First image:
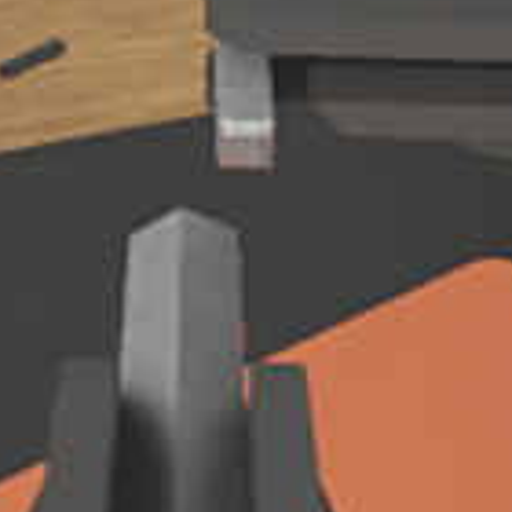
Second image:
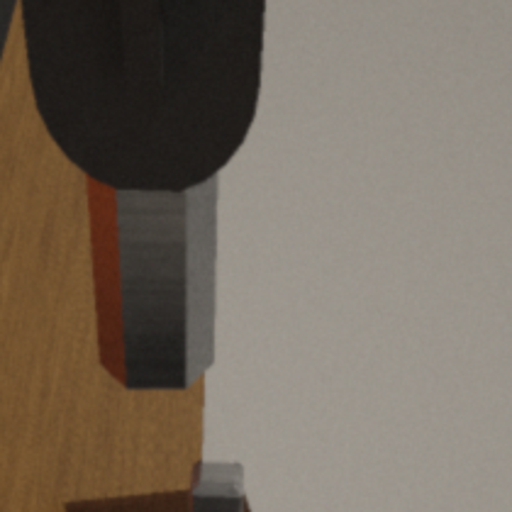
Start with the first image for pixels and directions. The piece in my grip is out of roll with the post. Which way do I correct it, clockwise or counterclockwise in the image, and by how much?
Clockwise, by 5°.

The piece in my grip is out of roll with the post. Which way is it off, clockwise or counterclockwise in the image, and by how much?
Counterclockwise, by 5°.

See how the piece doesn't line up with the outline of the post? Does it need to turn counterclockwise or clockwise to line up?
clockwise

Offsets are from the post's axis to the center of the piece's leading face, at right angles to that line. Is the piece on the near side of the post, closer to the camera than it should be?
No

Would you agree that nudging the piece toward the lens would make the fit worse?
No

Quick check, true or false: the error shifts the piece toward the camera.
False

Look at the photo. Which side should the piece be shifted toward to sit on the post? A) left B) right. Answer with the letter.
B
